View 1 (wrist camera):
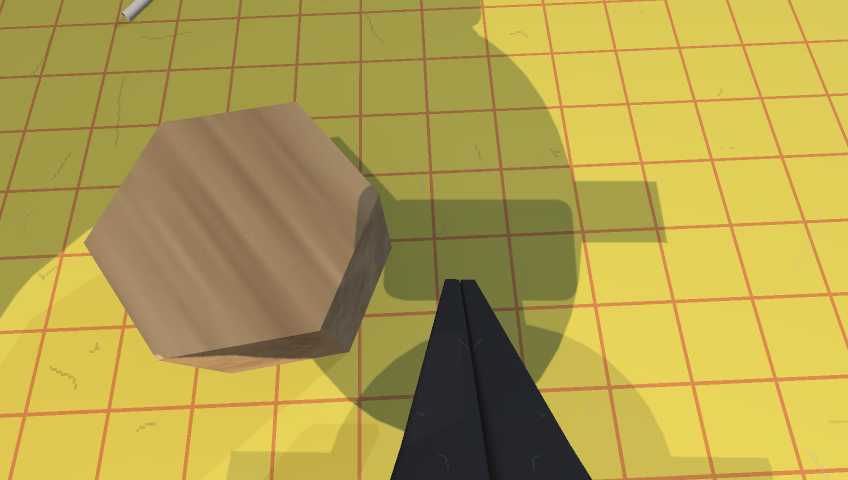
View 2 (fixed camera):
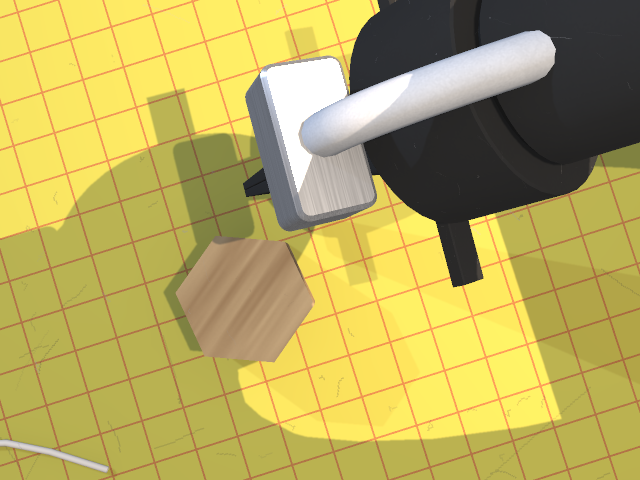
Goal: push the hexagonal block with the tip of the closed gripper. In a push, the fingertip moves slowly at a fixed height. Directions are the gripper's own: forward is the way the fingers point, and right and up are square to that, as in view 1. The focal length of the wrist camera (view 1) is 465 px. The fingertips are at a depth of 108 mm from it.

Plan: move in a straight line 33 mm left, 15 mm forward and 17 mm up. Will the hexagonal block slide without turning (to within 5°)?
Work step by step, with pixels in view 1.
The push goes from (458, 308) to (325, 215).
In view 1, it goes mostly left.
The center of mass is at (261, 245). Projected to the push's height, it's at (255, 239).
The push's line passes above the center of mass.
Pushing left, above the center of mass, turns it counterclockwise.
Answer: No.

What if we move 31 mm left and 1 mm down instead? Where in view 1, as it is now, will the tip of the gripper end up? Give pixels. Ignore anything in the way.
(327, 312)

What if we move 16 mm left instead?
(390, 307)

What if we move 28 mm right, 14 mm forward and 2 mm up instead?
(564, 274)

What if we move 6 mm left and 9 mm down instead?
(433, 341)

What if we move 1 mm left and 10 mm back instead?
(458, 333)

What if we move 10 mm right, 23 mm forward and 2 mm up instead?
(491, 258)
